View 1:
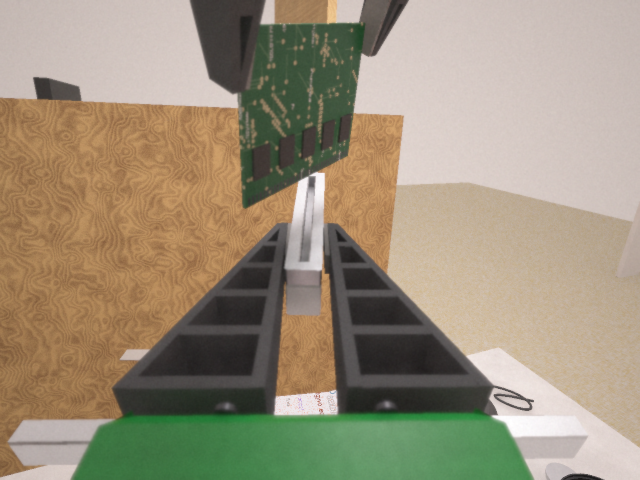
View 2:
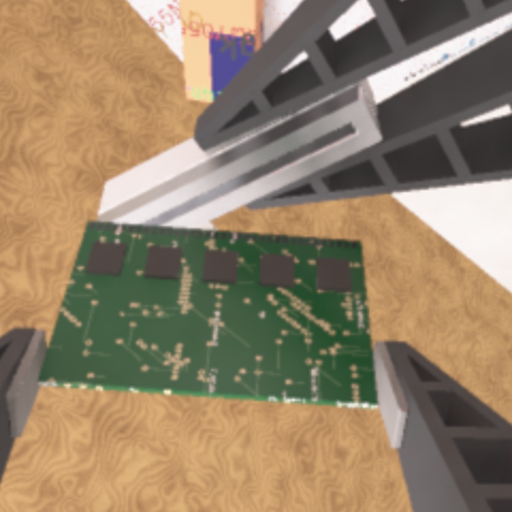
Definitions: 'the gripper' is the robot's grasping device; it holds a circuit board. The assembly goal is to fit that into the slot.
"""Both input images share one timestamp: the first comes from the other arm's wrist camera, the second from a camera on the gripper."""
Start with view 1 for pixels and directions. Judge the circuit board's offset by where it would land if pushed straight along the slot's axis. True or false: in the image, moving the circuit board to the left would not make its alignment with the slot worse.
False
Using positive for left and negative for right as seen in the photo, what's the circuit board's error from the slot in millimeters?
+2 mm
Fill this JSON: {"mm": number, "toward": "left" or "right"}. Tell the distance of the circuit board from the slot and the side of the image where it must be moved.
{"mm": 2, "toward": "right"}
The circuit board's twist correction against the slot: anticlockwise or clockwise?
The twist correction is anticlockwise.
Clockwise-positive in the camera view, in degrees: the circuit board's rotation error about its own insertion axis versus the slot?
33°
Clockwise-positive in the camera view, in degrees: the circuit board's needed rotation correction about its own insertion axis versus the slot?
-33°
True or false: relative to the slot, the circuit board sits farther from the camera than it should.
True
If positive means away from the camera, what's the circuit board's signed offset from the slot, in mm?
+3 mm
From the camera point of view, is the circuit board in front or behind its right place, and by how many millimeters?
Behind, 3 mm
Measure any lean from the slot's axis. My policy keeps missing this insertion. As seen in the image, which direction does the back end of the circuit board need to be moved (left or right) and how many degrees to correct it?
Left, 3 degrees
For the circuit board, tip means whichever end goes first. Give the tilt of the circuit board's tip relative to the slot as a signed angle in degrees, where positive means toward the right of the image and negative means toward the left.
-3°
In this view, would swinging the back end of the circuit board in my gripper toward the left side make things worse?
No
